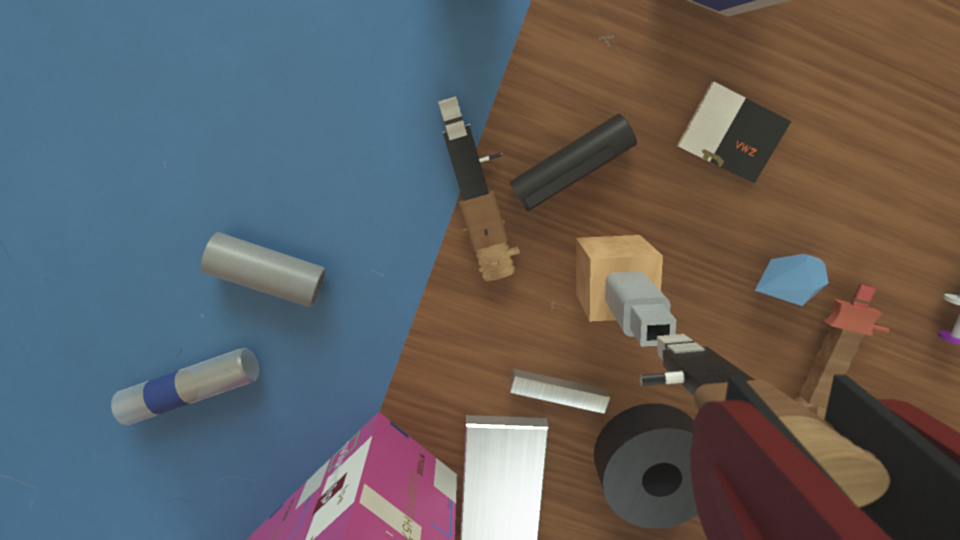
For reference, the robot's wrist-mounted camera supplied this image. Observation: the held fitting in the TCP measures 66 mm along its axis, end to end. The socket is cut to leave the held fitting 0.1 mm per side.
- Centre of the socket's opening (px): [658, 332]
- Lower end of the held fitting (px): [670, 344]
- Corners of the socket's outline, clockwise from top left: [647, 325], [670, 324], [669, 339], [646, 340]
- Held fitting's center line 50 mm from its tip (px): [775, 430]
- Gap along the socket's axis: 25.2 mm
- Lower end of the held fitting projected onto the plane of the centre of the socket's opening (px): [640, 305]
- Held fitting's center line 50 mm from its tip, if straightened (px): [777, 484]
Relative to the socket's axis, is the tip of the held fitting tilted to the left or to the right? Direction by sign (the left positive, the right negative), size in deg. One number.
-2
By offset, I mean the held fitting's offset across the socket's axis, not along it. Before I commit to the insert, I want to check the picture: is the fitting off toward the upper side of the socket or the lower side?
It's off toward the upper side in the picture.
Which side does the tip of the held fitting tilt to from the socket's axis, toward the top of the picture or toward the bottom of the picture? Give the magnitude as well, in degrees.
Down, 10°
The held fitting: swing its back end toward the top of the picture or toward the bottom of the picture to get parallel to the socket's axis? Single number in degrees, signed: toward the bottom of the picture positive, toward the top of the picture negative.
10
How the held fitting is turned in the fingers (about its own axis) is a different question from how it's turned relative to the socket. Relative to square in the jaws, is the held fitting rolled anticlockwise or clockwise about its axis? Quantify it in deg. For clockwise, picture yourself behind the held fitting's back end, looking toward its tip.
Anticlockwise, 5°
